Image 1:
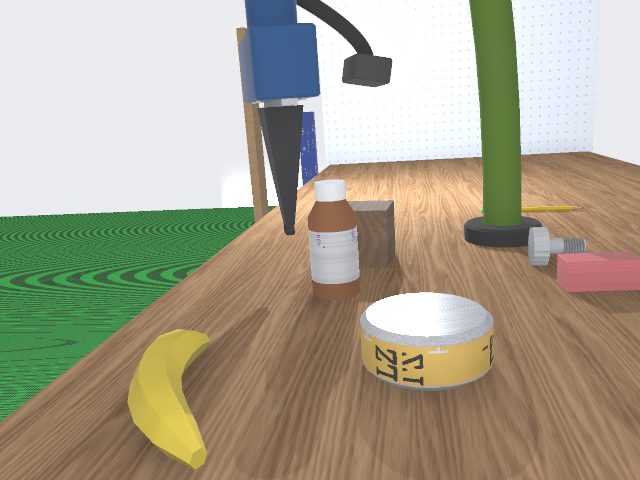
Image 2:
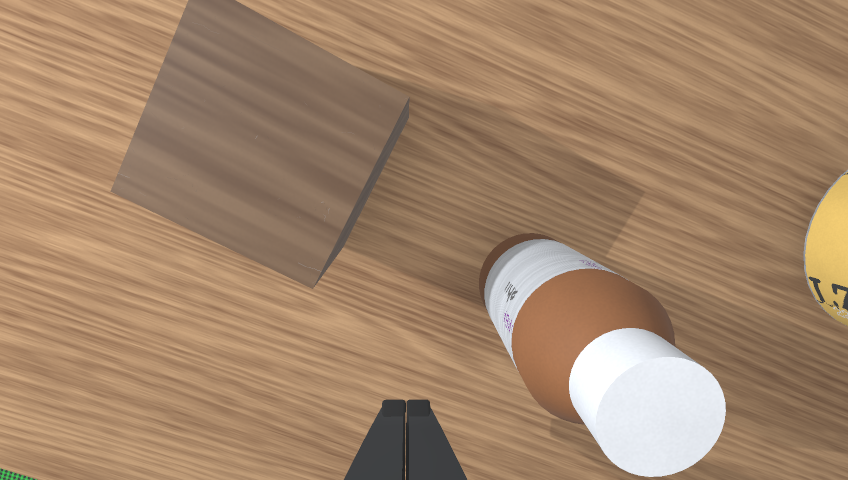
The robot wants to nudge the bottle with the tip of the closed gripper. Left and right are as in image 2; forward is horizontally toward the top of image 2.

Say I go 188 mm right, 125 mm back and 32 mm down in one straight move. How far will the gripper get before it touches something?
About 185 mm
